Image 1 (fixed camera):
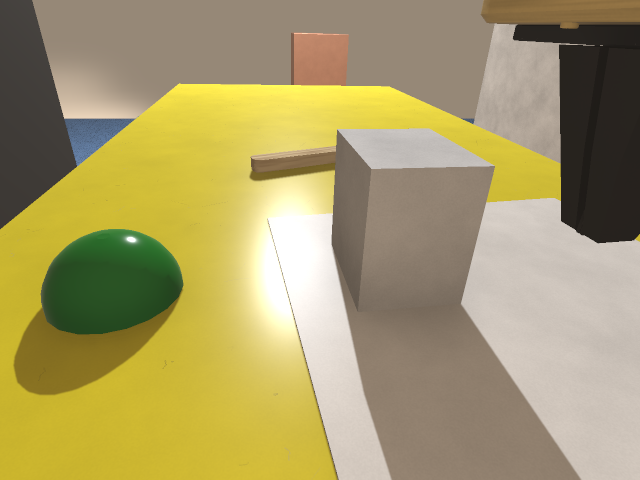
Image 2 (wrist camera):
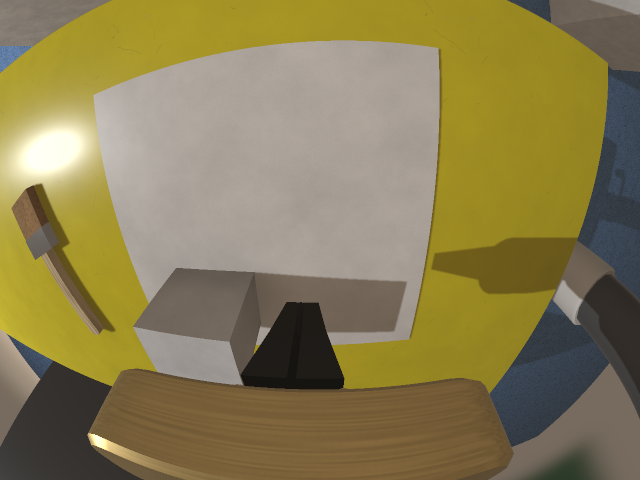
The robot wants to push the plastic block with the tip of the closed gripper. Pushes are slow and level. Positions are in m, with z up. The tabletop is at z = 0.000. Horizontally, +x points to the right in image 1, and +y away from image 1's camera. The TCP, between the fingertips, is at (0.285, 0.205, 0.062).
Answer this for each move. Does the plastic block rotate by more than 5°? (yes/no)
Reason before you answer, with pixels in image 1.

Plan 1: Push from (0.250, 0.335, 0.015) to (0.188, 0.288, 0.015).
Center of mass: (396, 212)
Path: (408, 205) to (318, 233)
Looking along the push, its line passes 0.036 m right of the center of mass.
Pushing on the right turns it counterclockwise.
Answer: yes
